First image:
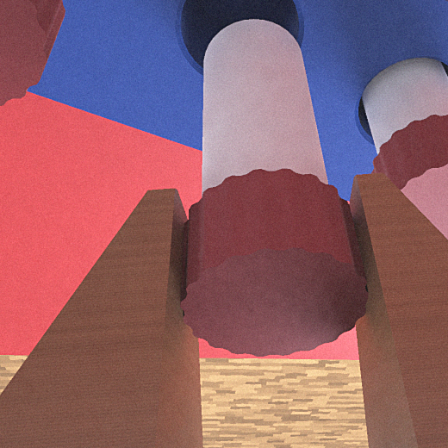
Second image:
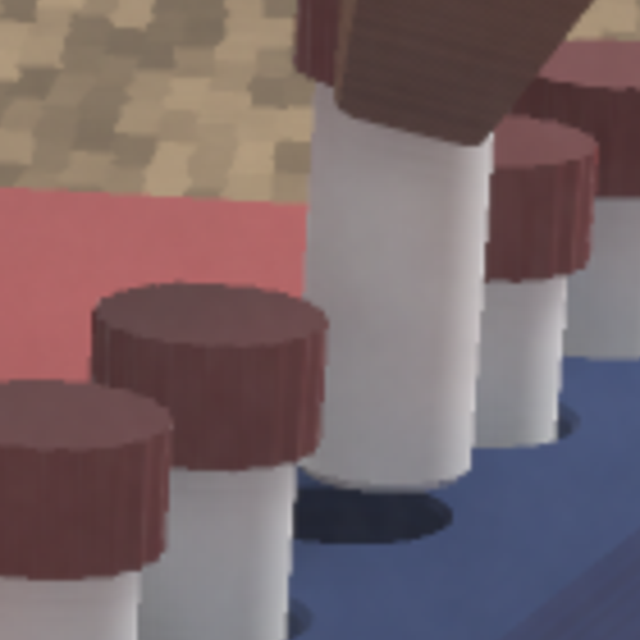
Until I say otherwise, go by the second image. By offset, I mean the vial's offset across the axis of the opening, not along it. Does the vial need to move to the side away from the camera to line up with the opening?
No
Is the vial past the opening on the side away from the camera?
Yes
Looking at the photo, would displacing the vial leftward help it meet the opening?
Yes
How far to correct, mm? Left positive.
4 mm
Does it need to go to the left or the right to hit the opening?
left
